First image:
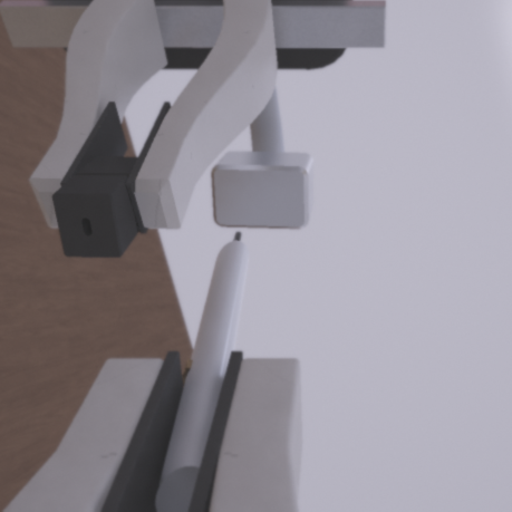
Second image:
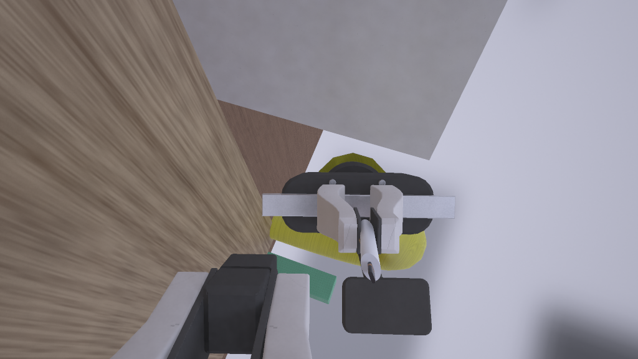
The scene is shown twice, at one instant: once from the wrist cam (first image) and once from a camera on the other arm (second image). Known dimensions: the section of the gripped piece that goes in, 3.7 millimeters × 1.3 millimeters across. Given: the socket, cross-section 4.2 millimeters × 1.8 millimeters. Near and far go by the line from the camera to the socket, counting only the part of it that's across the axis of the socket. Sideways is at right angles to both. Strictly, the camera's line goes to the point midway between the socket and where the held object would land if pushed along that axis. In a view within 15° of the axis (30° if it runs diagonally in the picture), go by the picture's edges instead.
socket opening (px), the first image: (86, 227)
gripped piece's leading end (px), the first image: (236, 238)
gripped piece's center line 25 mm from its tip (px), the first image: (222, 308)
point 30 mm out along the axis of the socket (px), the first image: (16, 306)
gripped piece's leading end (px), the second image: (372, 277)
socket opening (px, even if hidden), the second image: (253, 280)
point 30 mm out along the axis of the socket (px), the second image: (269, 249)
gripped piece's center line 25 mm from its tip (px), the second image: (369, 252)
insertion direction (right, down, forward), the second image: [-0.01, 0.10, -1.00]
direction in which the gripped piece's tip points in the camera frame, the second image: [-0.11, 0.09, -0.99]
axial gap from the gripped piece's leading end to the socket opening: 6.9 mm
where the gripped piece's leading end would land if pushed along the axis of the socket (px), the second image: (375, 286)
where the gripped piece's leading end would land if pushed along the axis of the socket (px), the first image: (243, 223)
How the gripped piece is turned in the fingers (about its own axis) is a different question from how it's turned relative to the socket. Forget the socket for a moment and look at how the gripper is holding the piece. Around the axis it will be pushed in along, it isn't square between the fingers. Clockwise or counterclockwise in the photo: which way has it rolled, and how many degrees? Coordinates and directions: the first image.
clockwise, 21 degrees
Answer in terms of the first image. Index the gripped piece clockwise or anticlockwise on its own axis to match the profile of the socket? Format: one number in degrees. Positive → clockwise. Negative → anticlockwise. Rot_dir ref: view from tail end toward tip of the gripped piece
-22
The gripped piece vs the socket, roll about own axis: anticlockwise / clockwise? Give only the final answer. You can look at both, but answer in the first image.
clockwise
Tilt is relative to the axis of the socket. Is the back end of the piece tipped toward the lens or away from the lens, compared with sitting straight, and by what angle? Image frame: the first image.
Toward the lens, 3°
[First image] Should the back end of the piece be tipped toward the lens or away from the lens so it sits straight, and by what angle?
Away from the lens, 3°
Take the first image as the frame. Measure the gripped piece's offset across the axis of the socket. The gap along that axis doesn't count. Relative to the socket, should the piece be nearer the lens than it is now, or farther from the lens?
Farther
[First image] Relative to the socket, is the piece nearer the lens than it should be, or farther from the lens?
Nearer
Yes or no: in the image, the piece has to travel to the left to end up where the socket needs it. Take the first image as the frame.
Yes
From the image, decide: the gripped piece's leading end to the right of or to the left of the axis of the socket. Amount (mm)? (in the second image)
33.6 mm right
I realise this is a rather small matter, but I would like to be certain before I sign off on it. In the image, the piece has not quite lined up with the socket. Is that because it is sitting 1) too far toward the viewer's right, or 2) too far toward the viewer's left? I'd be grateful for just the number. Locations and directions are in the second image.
1
